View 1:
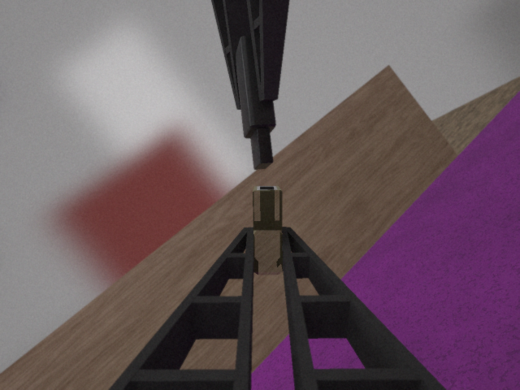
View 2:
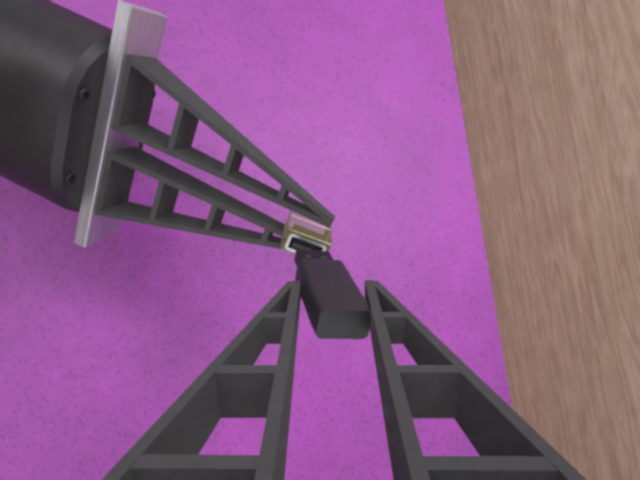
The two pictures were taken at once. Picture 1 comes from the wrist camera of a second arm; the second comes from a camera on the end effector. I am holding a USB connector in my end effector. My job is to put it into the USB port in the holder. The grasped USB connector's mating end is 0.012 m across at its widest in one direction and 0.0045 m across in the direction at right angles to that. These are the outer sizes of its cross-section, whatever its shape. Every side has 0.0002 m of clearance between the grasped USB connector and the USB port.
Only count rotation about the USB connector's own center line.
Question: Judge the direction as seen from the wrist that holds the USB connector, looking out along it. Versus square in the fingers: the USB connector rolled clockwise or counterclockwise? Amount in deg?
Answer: 10° clockwise

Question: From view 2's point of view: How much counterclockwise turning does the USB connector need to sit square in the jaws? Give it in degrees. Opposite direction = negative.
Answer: 10

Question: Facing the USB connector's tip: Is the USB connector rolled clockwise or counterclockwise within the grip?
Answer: Counterclockwise
